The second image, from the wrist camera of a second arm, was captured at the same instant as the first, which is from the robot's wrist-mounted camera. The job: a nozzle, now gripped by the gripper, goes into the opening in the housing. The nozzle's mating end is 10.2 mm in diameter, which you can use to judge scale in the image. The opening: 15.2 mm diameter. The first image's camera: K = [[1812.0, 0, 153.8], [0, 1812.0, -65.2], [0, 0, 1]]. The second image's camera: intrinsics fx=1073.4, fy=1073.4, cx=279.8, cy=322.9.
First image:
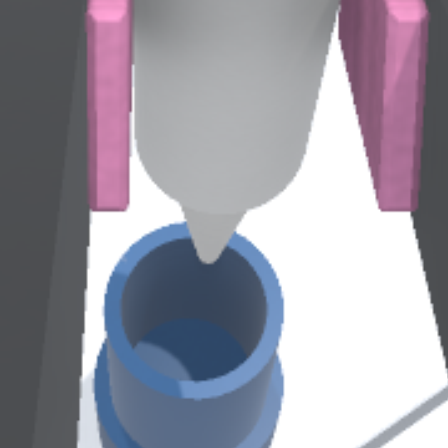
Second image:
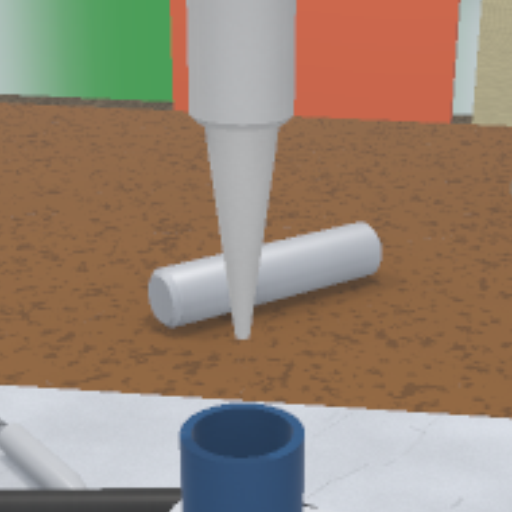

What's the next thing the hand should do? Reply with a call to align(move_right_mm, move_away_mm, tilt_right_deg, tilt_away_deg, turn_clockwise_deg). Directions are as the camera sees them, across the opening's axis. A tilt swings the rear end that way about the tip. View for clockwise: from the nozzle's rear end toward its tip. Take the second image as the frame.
align(-0.1, -1.7, 0, 0, 0)

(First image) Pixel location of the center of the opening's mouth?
[193, 308]

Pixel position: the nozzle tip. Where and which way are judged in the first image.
[208, 253]

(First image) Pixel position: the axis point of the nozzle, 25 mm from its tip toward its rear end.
[217, 163]

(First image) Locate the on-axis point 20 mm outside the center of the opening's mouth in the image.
[198, 249]

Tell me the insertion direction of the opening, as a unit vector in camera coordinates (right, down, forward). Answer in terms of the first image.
[0.00, 0.46, 0.89]

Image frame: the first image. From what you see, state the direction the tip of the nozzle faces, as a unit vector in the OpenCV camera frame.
[0.00, 0.46, 0.89]

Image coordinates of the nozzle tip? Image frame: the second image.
[242, 336]

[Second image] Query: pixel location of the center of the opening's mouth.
[242, 431]

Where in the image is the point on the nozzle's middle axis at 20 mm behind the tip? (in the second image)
[242, 203]

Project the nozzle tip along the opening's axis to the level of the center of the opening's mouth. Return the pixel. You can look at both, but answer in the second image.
[243, 426]

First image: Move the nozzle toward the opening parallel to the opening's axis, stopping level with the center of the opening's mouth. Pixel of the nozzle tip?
[204, 296]

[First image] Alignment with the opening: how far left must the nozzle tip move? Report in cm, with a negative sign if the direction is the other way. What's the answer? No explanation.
0.1

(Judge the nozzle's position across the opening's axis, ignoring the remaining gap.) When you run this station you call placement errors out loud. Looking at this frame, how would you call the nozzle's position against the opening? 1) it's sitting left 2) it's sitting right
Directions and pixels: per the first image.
2
